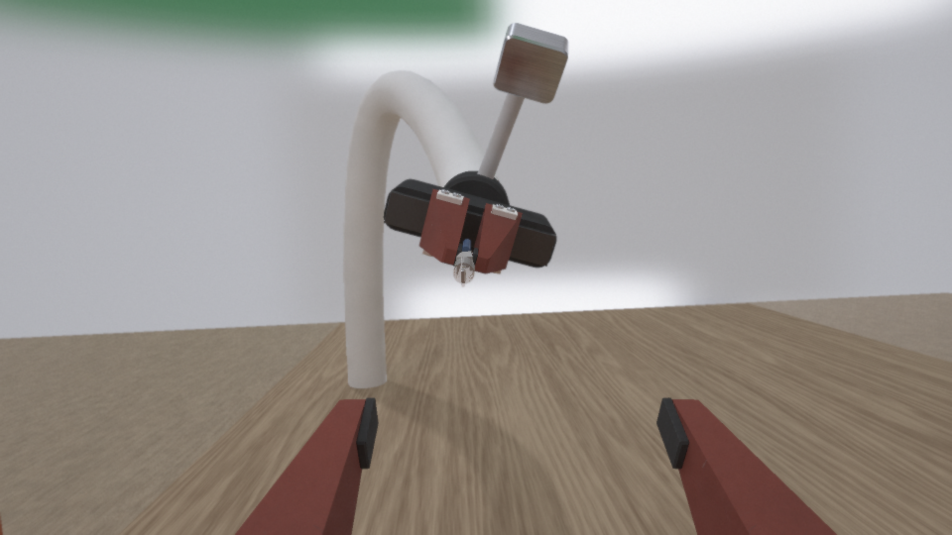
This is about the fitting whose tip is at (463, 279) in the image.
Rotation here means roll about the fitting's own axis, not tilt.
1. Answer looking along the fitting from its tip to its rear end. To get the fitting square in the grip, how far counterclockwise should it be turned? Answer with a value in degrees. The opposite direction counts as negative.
-16.6
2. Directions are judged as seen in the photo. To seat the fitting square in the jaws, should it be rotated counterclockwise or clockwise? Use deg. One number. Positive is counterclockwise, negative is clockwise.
-16.6
